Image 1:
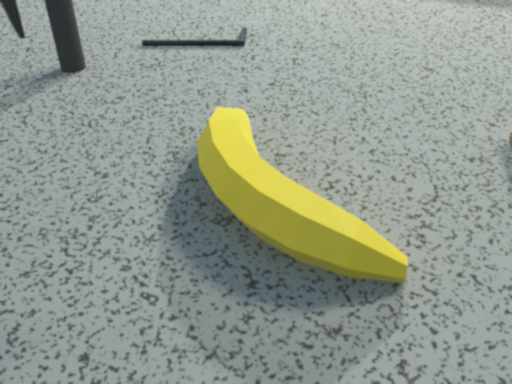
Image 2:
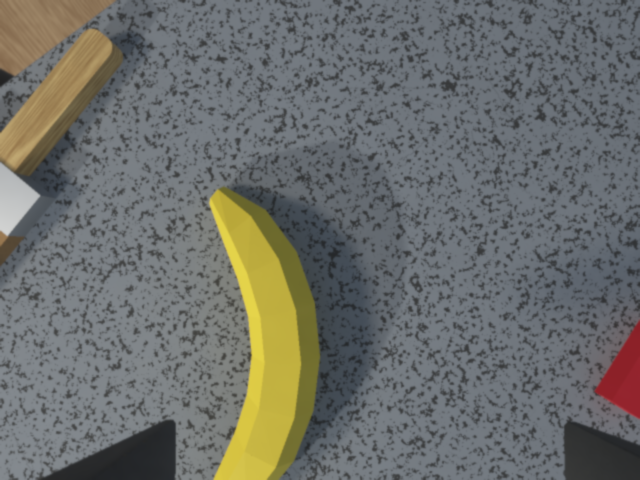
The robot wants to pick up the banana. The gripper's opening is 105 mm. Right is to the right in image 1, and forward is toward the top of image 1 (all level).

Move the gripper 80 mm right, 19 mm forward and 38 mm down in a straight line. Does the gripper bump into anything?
No.
